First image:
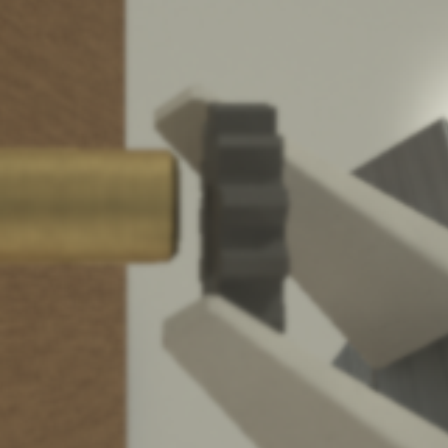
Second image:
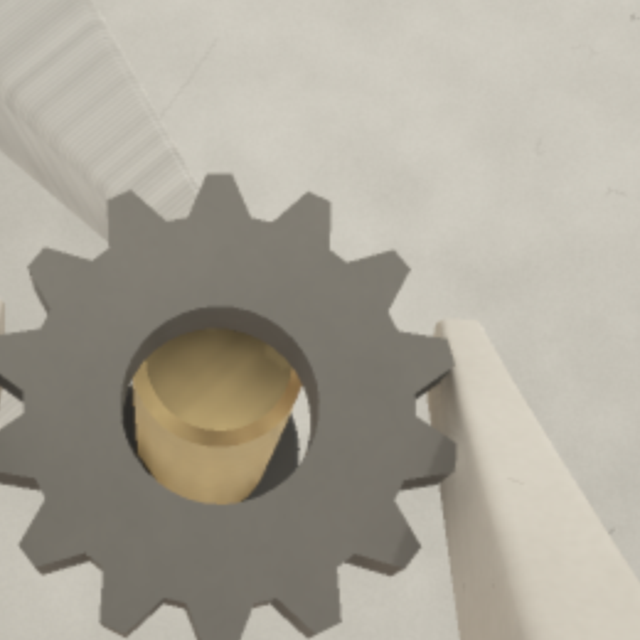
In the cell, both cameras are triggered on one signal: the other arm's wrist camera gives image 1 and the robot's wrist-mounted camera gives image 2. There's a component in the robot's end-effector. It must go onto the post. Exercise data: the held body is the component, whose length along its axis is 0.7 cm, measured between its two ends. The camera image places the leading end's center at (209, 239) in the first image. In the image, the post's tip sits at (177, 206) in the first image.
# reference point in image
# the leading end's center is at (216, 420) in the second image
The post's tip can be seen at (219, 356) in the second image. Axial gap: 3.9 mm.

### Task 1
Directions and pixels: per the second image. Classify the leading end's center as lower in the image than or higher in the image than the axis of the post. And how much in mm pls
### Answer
5.4 mm lower
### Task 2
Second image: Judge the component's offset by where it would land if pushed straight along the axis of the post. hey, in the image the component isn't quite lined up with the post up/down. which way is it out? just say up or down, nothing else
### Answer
down
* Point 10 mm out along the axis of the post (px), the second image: (224, 328)
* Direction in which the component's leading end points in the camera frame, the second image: [-0.02, 0.31, 0.95]
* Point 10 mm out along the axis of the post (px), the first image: (264, 206)
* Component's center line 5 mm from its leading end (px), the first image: (251, 239)
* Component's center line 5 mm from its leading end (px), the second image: (218, 408)
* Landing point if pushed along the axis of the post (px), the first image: (175, 239)
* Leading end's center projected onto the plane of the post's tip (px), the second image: (214, 429)
